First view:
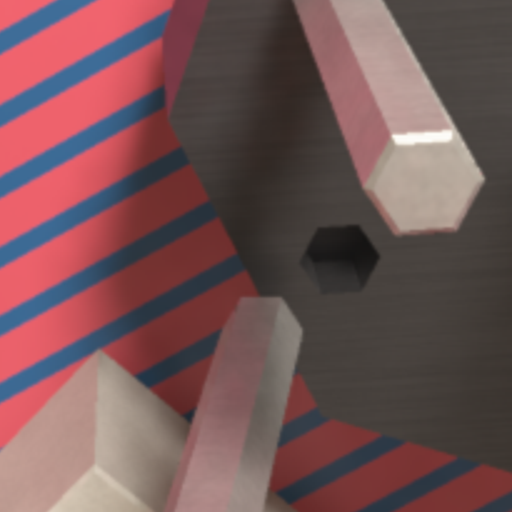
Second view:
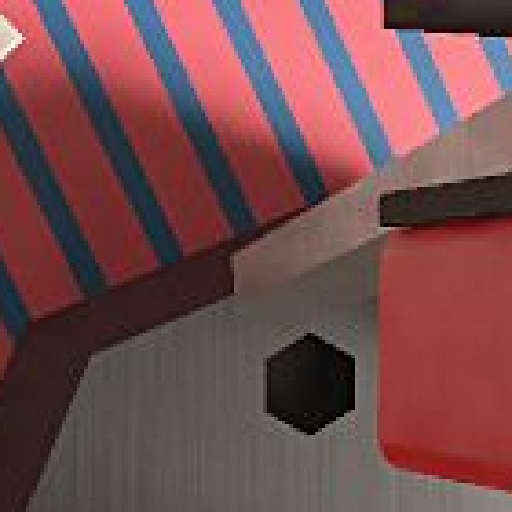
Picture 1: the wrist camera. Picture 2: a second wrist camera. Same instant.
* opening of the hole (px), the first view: [339, 259]
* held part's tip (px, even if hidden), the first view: [263, 327]
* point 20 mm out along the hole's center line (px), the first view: [359, 326]
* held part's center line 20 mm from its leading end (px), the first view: [241, 405]
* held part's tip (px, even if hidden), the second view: [276, 282]
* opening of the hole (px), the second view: [310, 384]
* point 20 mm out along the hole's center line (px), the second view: [376, 408]
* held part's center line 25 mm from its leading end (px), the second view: [357, 242]
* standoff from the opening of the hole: 0.7 cm
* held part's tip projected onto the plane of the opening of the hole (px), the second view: [257, 278]
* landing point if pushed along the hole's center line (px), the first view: [259, 305]
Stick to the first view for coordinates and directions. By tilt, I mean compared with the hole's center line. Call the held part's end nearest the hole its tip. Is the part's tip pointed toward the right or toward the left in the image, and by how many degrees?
Toward the right, 10°
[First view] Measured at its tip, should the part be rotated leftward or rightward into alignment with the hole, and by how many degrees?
Leftward, 10°
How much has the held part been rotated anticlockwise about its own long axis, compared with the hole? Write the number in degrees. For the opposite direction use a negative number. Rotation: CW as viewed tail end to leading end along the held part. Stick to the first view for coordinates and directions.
-2
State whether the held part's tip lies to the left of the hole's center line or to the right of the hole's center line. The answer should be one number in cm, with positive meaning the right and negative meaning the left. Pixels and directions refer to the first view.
-1.0
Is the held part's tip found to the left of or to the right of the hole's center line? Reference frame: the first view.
left
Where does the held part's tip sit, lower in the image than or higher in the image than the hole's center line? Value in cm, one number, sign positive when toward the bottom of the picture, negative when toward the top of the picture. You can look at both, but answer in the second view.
-0.8
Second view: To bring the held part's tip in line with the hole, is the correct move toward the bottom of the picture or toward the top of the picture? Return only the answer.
down
